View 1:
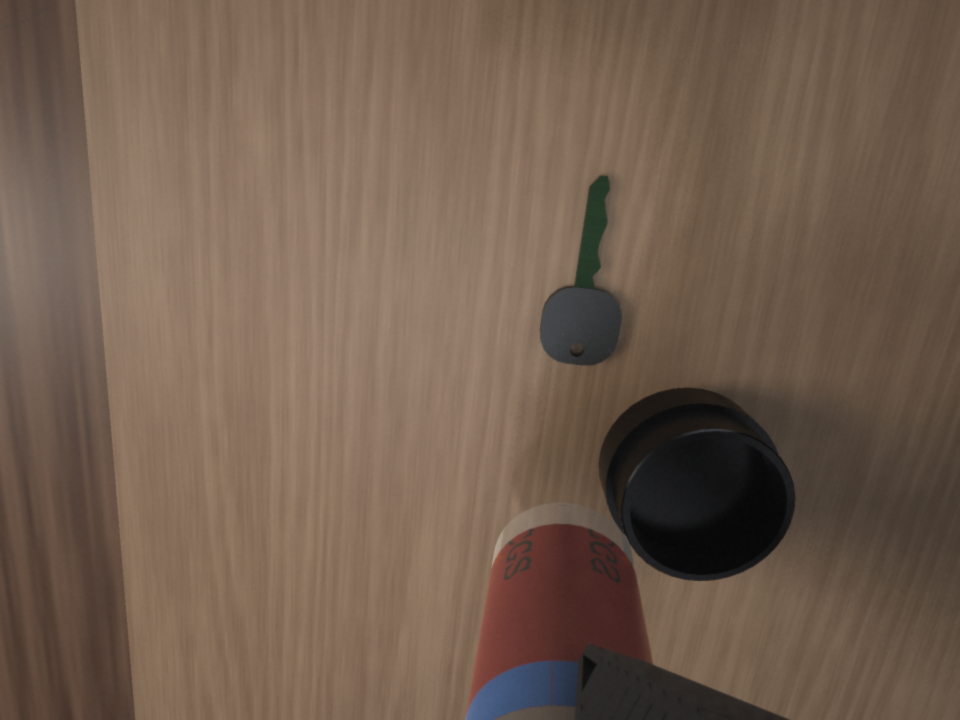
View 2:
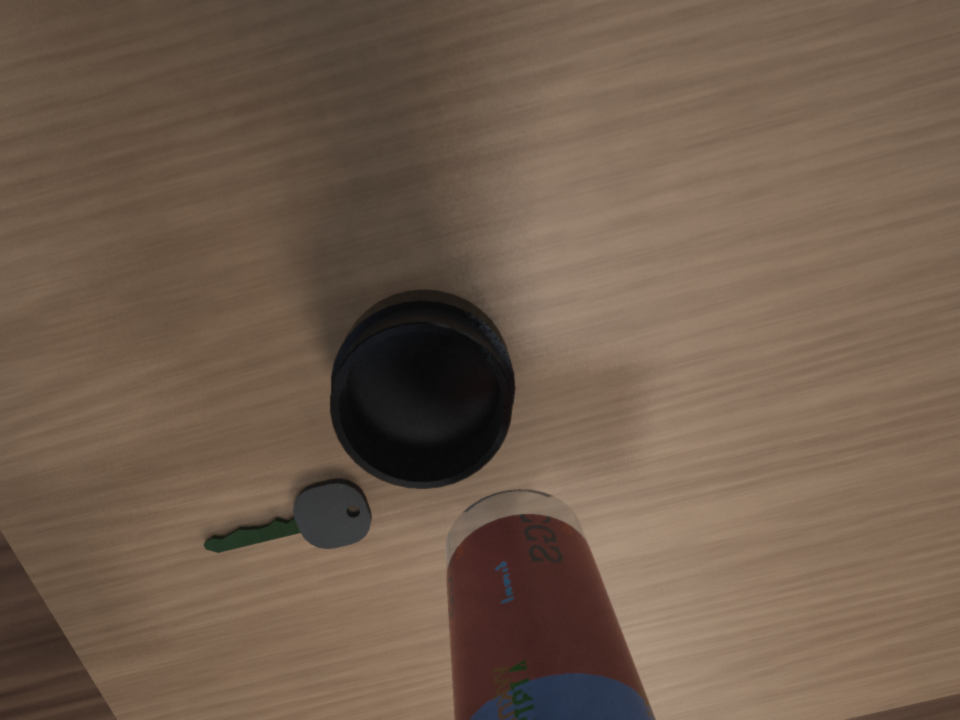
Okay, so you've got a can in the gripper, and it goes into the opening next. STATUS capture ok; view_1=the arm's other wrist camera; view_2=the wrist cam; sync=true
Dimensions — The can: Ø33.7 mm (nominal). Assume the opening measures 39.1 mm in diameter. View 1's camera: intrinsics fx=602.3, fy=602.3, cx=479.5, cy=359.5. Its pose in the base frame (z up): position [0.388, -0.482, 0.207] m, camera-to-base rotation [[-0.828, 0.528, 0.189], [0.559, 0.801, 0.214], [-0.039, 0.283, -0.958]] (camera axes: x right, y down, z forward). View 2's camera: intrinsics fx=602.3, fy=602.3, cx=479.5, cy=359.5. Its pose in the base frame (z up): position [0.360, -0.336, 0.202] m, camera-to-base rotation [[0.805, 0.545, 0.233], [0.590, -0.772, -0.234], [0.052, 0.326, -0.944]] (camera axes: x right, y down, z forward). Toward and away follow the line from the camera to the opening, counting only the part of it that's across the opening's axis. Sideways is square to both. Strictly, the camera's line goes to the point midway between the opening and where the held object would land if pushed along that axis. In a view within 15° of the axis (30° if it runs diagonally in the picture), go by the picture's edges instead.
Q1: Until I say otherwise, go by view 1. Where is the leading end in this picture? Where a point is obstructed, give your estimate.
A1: [562, 558]
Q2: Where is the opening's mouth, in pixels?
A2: [707, 508]
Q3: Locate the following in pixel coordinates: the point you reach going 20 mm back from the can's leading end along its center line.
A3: [562, 615]
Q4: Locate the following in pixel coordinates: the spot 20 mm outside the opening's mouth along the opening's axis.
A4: [737, 555]
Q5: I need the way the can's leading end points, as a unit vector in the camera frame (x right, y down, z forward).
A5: [0.13, -0.29, 0.95]
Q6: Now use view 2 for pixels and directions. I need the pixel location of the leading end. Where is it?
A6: [513, 541]
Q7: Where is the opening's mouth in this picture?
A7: [421, 410]
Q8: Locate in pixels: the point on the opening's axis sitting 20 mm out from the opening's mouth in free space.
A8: [418, 449]
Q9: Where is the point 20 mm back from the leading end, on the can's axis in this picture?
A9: [527, 604]
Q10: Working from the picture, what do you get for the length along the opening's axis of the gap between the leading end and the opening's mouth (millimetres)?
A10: 8.6
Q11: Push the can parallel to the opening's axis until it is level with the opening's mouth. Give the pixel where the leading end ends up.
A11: [510, 521]
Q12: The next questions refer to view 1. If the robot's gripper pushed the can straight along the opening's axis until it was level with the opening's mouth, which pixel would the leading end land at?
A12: [559, 539]
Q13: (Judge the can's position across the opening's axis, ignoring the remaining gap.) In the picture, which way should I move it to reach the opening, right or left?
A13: right
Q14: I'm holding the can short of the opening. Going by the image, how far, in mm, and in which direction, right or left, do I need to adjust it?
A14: 38.0 mm, right
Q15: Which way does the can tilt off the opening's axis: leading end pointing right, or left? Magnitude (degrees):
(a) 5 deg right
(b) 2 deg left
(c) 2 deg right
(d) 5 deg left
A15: a
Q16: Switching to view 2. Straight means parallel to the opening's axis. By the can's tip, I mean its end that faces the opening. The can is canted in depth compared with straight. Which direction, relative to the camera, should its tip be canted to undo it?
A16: Away from the camera
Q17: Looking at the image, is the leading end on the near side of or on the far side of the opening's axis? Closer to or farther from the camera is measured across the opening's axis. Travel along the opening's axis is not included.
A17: Far side
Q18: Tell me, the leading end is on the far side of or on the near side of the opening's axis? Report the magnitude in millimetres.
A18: 32.8 mm to the far side
